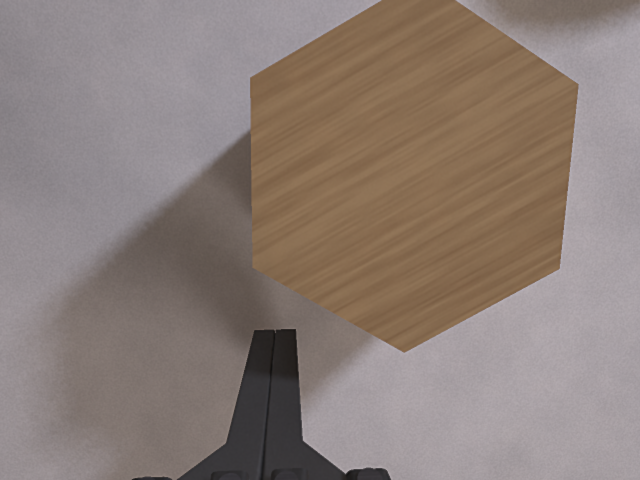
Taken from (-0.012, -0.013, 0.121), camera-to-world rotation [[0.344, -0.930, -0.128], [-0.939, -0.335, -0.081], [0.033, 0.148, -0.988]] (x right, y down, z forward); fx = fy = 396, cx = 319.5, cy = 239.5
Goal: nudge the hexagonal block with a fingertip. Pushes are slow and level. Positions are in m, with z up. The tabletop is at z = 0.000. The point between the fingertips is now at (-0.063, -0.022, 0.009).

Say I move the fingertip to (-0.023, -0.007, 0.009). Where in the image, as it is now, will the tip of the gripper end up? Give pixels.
(274, 208)

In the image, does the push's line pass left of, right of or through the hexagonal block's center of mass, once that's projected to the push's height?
Left of it

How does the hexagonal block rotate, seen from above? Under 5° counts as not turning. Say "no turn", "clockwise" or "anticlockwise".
clockwise

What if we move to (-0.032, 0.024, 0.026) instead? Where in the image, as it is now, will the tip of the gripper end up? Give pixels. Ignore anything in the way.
(130, 206)

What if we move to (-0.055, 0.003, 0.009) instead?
(204, 302)

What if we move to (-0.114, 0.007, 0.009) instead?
(134, 473)
